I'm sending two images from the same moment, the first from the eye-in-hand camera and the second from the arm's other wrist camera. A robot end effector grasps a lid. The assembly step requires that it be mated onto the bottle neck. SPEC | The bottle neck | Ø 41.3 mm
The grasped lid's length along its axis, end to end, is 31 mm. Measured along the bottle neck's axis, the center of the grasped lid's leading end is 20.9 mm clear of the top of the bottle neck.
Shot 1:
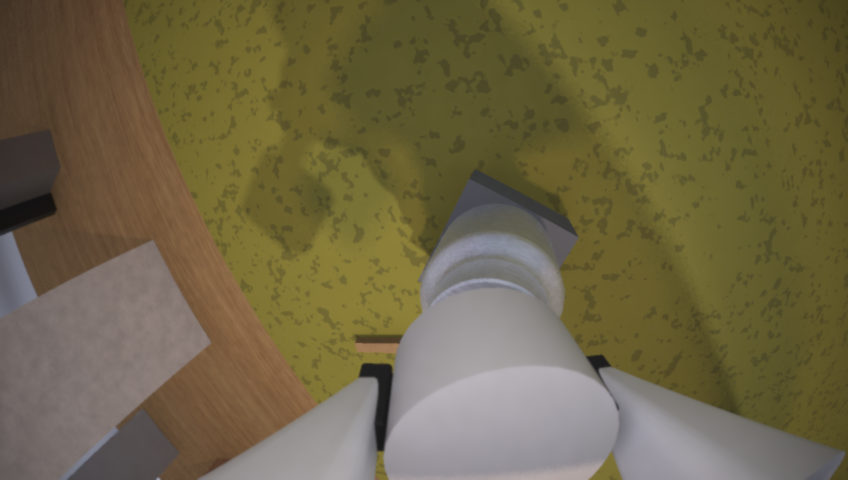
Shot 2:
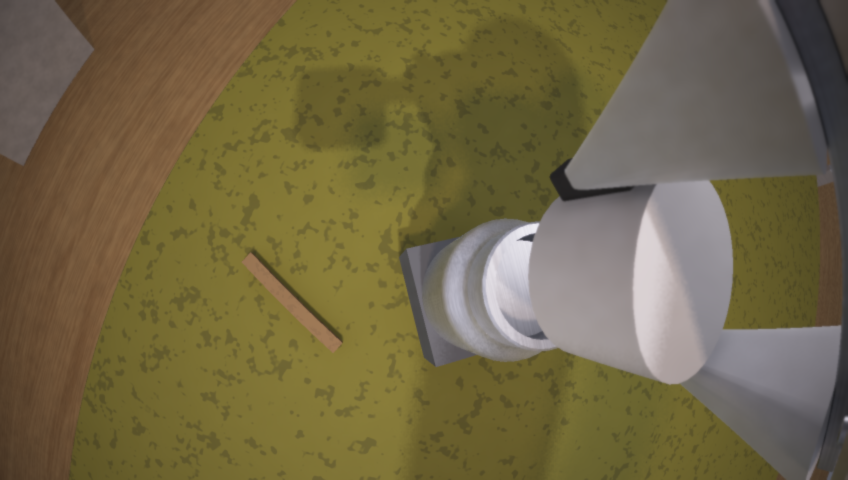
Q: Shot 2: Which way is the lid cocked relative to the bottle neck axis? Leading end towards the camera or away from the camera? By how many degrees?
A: 9° towards

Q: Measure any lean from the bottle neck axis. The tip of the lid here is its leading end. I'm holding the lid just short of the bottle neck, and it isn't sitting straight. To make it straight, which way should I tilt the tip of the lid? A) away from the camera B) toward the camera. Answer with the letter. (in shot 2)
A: A

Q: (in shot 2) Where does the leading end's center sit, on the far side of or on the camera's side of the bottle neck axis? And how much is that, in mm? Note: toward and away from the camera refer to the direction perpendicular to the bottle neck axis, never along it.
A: 5 mm to the far side

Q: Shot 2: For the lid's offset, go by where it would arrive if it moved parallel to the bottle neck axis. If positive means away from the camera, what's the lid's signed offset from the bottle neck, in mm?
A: +5 mm

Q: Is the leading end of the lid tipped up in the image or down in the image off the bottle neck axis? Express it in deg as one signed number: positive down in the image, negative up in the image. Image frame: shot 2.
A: -9

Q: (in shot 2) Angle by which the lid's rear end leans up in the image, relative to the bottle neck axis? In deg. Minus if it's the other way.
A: -9

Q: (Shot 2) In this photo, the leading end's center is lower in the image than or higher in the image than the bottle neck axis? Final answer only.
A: Higher

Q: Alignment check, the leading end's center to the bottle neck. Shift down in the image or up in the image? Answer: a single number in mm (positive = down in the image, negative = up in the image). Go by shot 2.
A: 2
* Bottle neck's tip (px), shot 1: (486,339)
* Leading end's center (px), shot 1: (484,368)
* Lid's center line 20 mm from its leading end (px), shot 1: (497,421)
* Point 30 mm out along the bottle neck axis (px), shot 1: (476,406)
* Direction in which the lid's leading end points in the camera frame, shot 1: [0.00, -0.28, 0.96]
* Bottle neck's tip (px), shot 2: (544,285)
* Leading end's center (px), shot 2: (594,270)
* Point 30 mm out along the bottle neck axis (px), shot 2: (602,278)
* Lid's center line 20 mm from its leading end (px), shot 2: (654,273)
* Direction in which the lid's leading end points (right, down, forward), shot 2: [-0.34, 0.02, 0.94]
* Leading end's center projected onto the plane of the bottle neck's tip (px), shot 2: (556,277)
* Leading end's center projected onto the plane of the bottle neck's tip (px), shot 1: (489,326)
